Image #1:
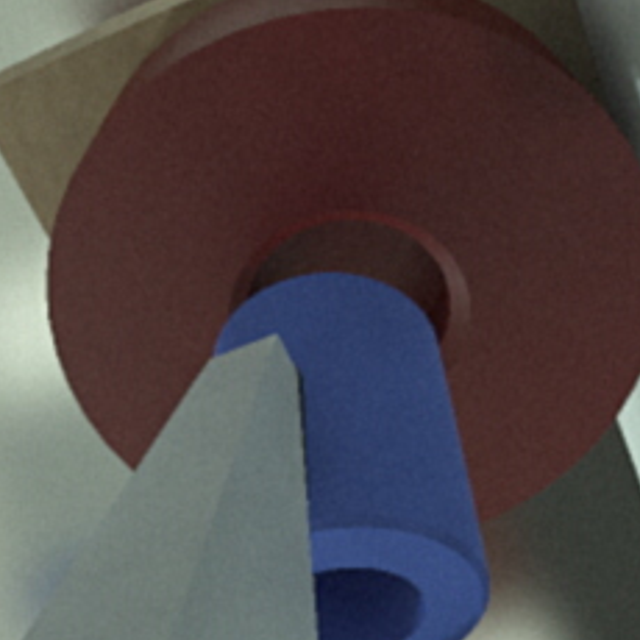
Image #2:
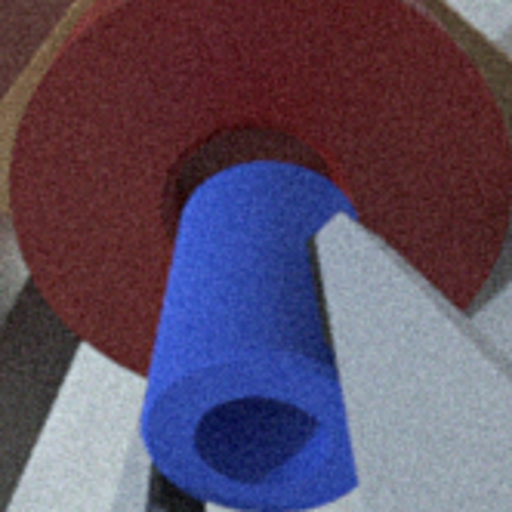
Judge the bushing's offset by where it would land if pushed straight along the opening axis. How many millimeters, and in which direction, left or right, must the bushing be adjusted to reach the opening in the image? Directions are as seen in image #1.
2.8 mm, right

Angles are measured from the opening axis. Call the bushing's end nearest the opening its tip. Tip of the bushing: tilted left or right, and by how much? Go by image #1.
Left by 2°

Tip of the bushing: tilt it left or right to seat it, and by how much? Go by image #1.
Right by 2°

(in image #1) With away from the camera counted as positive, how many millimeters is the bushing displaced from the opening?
-3.2 mm

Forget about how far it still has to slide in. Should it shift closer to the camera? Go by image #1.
No

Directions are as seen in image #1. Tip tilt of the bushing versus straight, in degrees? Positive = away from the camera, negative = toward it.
-6°
